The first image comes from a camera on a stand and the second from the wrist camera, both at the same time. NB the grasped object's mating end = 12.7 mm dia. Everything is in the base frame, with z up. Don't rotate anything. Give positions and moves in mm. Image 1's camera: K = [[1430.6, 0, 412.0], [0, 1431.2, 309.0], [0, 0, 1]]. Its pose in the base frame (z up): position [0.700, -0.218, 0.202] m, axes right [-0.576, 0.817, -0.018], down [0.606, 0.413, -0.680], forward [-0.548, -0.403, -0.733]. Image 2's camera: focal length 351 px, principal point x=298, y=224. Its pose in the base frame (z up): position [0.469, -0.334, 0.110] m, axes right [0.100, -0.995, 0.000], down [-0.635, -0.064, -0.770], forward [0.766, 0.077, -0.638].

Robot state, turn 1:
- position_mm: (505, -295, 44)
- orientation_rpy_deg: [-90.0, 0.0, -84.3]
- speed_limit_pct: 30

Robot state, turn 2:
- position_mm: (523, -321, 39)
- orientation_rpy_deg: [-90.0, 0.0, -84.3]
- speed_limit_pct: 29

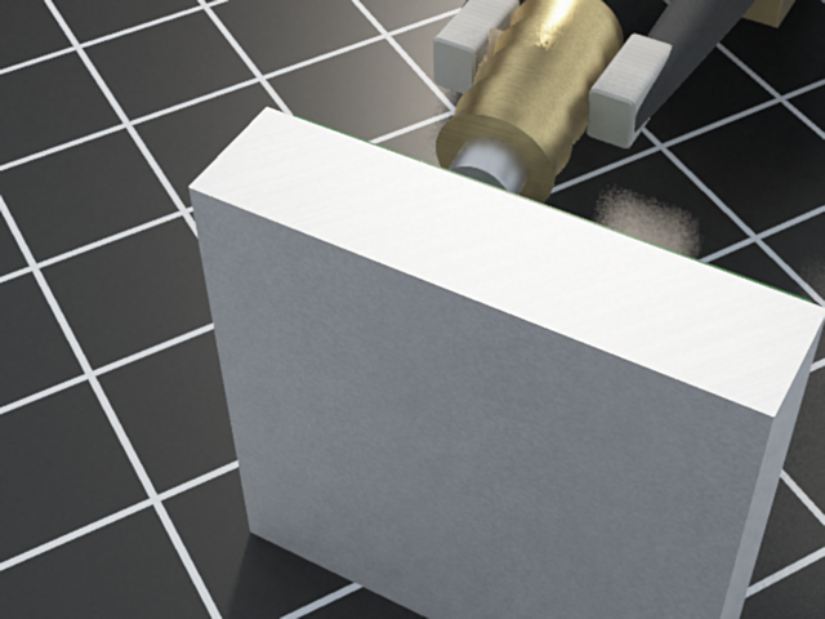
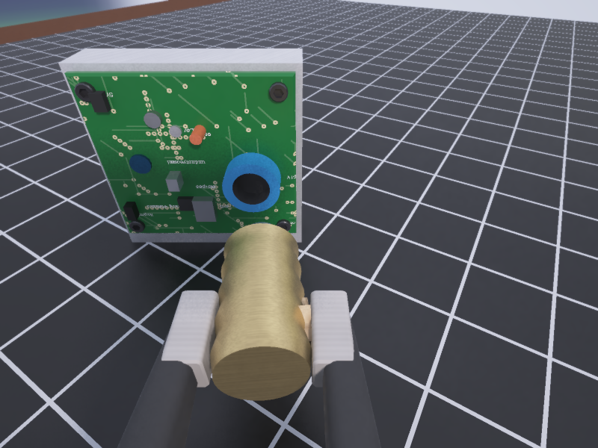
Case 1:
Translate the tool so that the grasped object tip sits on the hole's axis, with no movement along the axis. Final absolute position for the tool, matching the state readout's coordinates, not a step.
(522, -315, 39)
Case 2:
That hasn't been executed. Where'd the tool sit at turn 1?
(505, -295, 44)
